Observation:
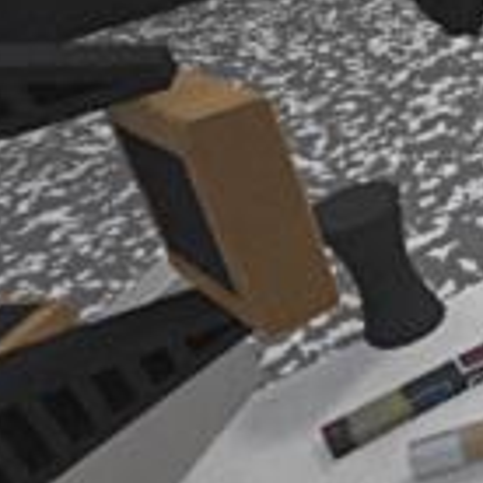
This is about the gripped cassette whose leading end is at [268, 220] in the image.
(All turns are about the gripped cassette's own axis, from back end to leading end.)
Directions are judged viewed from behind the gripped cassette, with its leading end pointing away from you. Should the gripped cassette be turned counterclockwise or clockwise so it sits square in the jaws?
clockwise
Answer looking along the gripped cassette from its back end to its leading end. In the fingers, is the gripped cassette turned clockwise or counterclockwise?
counterclockwise
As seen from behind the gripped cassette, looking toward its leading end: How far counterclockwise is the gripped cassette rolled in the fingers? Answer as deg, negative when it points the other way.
6
